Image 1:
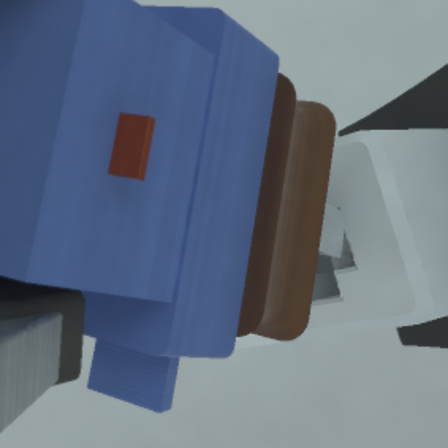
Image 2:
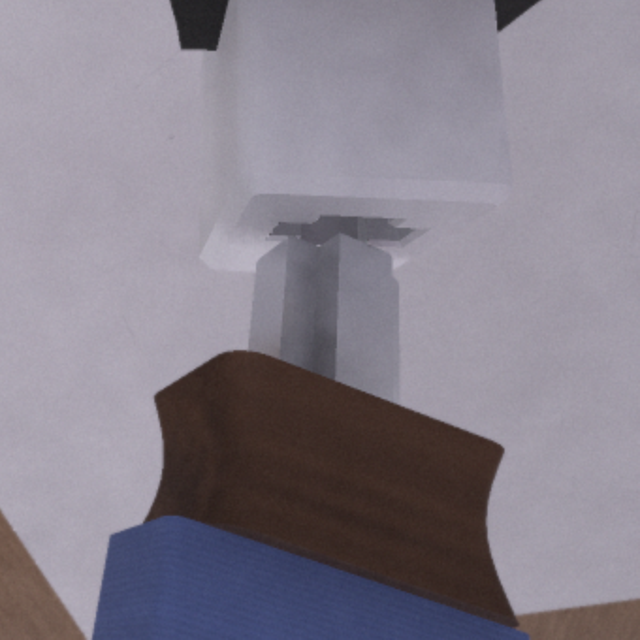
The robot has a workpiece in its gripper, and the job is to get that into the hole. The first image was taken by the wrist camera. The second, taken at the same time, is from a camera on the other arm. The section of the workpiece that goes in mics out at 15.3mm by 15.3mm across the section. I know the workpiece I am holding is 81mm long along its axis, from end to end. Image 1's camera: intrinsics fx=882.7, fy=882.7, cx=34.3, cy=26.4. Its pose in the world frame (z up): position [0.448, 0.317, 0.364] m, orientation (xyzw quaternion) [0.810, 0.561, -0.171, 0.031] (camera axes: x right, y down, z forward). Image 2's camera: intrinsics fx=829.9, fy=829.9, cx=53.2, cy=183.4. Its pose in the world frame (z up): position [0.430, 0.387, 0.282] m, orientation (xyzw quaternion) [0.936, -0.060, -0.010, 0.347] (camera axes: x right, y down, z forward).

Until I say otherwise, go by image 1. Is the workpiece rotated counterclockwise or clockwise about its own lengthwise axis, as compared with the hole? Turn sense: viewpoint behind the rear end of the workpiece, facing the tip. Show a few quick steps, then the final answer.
Across its tip, its midline runs from (290, 273) to (303, 182)
Matched to the hole, that would run from (306, 273) to (287, 183)
So it's rolled about 21° clockwise
=> clockwise

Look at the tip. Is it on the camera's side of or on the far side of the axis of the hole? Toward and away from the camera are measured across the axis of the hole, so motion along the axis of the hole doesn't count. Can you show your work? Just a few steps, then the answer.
Image 1: tip at (297, 227), hole at (301, 249)
Image 2: tip at (326, 267), hole at (343, 235)
Let g be the gap along the axis, d the offset away from image 1's camera, and s the offset downward in image 1
s ≈ -3.5 mm
In image 1 it looks -0.1 mm out along the axis: 0.58 g + 0.82 d + 0.02 s = -0.1
In image 2 it looks 3.9 mm out along the axis: 0.97 g + 0.23 d + 0.08 s = 3.9
Solving: g = 5.2 mm, d = -3.7 mm
=> camera's side

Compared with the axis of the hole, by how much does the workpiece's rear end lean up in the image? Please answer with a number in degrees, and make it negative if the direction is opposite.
9

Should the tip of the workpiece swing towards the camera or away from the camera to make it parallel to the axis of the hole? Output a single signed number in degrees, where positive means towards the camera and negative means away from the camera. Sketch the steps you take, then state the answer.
Tip at (297, 227)
50 mm back along its center line: (153, 172)
If it were straight, that would be at (62, 259)
The difference has a component of 85.3 px towards the camera
At about 5.67 px/mm, that's 85.3 / 5.67 = 15.0 mm
Its rear end leans asin(15.0 / 50) = 17° that way, so its tip points away from the camera
=> 17
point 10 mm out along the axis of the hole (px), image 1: (265, 255)
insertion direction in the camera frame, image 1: [0.78, 0.06, 0.63]
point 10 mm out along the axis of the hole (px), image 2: (346, 312)
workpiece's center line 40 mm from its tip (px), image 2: (311, 622)
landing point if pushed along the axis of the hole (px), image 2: (325, 226)
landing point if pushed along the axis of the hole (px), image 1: (315, 225)

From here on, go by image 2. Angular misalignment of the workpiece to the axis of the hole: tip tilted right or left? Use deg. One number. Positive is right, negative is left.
3

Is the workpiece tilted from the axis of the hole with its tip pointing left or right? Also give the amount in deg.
right, 3 deg
